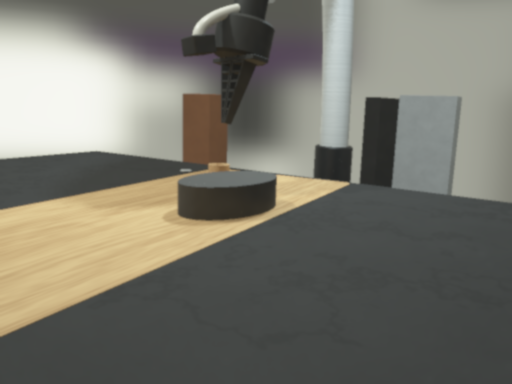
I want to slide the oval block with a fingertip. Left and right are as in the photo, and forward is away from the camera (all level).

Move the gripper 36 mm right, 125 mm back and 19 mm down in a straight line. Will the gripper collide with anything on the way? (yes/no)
no
